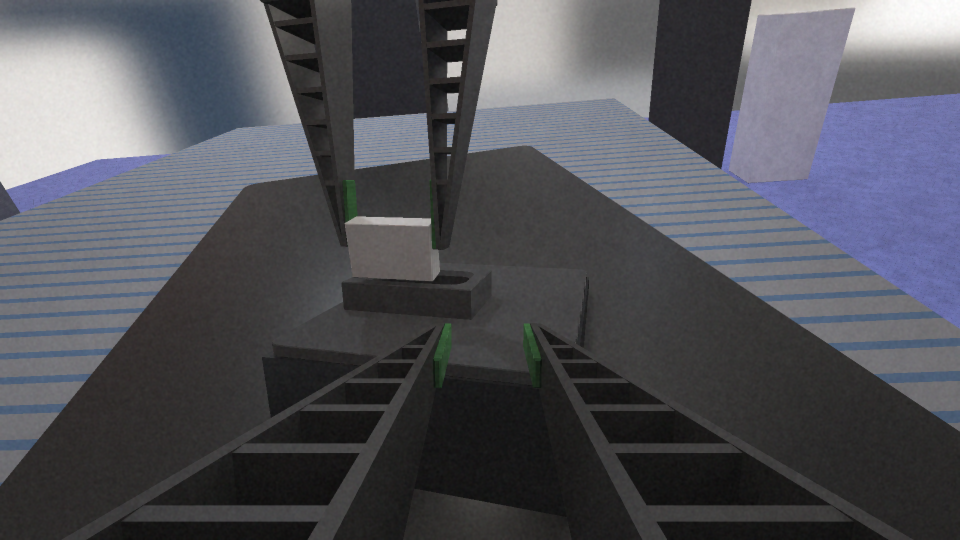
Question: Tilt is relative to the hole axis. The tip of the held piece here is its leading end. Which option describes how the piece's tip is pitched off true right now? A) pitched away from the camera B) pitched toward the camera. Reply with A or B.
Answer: A

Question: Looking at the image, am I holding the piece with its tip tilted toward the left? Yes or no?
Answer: No

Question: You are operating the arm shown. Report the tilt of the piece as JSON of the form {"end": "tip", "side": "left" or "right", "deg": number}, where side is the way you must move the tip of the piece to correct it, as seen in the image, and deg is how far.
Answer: {"end": "tip", "side": "left", "deg": 2}

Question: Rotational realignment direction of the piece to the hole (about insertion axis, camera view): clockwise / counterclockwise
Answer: clockwise

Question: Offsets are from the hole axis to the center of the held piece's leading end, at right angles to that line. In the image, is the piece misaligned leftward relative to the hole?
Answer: Yes

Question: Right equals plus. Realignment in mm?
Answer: 9.5 mm

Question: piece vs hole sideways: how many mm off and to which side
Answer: 9.5 mm, left

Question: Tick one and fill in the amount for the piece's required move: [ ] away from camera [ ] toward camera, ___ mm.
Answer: Away from camera, 8.1 mm

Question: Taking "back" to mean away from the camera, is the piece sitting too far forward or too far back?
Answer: too far forward

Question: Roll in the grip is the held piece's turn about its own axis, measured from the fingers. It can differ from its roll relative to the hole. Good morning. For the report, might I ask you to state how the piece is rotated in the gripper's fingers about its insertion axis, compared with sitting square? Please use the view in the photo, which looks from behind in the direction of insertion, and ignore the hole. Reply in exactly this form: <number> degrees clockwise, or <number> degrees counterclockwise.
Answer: 4 degrees counterclockwise

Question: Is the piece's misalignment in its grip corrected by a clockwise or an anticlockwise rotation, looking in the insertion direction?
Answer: Clockwise

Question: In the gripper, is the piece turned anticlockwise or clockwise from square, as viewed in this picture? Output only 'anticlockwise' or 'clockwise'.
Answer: anticlockwise
